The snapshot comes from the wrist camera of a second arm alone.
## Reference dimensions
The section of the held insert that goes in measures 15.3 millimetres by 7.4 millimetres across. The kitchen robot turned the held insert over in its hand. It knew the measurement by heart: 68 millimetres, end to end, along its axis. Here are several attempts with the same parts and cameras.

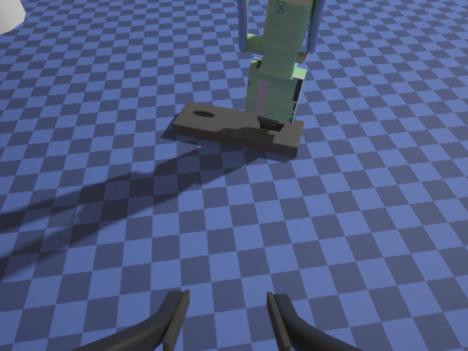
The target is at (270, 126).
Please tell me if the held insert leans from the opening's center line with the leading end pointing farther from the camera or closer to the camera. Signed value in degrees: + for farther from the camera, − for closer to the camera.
2
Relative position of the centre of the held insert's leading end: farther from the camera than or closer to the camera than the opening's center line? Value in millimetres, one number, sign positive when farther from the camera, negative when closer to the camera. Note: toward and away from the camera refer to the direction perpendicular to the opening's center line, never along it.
-2
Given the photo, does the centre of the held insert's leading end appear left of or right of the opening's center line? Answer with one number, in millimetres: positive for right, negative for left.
-2
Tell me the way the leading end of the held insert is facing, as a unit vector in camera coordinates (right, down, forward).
[-0.06, 0.61, 0.79]

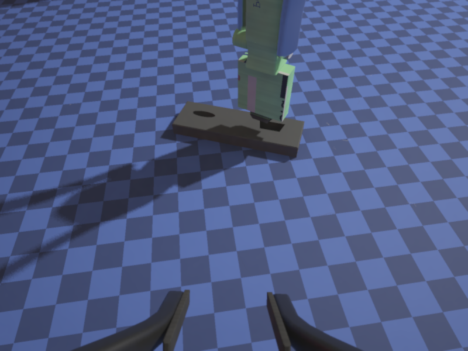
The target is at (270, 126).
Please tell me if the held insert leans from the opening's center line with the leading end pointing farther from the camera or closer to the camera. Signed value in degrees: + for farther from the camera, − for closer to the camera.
2
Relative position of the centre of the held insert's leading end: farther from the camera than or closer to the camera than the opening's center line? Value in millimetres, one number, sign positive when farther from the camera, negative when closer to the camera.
-1
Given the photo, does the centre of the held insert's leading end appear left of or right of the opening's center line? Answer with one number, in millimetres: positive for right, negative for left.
-6
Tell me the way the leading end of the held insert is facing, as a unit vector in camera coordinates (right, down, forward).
[0.01, 0.63, 0.78]

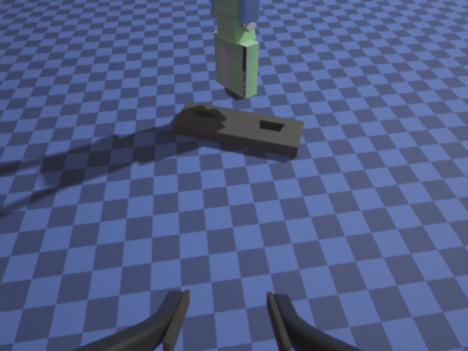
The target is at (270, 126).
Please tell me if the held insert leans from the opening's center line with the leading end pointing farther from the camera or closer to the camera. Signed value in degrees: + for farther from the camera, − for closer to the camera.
-6
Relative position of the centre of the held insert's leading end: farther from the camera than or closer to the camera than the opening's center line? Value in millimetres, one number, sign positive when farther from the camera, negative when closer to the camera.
14
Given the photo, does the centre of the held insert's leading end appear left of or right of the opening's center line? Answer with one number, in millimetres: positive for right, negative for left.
-21
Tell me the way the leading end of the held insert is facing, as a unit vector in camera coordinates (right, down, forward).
[0.00, 0.73, 0.68]

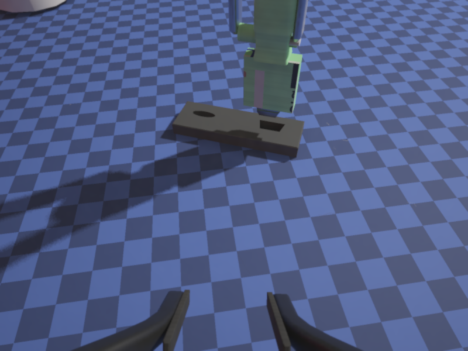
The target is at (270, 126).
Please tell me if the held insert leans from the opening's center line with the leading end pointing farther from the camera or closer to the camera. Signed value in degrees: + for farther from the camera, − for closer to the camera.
0
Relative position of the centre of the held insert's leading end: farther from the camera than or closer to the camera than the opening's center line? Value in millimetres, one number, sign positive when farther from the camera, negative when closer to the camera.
-2
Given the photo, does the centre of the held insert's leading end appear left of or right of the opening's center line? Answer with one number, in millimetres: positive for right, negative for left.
-2
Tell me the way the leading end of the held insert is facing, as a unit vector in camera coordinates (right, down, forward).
[0.02, 0.66, 0.75]

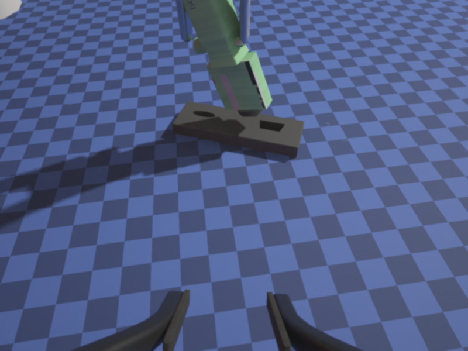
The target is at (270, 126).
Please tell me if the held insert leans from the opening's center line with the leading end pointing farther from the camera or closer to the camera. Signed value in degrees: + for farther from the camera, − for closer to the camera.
-4
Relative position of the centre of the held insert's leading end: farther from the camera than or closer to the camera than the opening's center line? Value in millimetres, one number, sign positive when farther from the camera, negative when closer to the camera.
2
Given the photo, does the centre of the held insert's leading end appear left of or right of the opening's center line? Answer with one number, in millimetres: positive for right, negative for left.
-12
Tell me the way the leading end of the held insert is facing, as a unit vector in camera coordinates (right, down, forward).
[0.35, 0.69, 0.64]

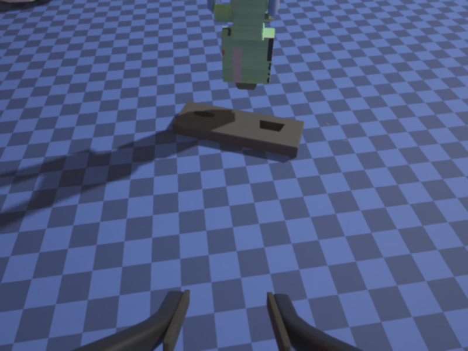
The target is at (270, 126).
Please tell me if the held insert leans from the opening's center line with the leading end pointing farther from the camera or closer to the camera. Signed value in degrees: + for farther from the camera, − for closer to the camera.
5
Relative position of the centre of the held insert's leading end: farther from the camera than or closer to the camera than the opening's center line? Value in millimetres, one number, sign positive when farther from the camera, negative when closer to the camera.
19
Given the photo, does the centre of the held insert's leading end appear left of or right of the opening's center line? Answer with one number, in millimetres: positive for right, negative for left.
-16
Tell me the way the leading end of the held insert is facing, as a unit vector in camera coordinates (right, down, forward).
[0.00, 0.58, 0.81]

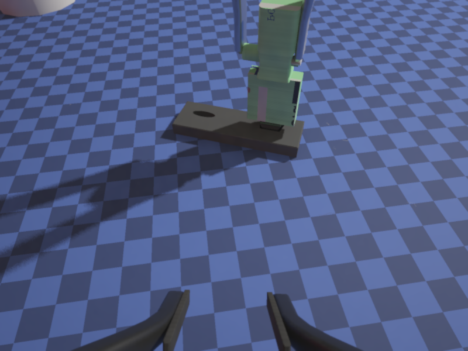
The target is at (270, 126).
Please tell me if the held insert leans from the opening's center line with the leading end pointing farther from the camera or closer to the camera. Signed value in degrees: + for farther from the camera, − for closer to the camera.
0
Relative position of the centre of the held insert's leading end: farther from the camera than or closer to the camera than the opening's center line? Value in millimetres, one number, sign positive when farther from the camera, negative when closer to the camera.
0
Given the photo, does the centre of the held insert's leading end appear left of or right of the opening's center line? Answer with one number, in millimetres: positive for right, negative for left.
0
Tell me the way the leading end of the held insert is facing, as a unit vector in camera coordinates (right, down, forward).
[0.02, 0.66, 0.75]
